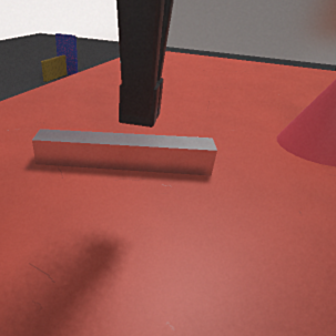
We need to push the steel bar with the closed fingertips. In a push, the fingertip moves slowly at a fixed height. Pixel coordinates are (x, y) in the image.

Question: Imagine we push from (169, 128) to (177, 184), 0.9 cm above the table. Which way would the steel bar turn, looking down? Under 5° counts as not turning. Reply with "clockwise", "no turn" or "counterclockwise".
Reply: clockwise
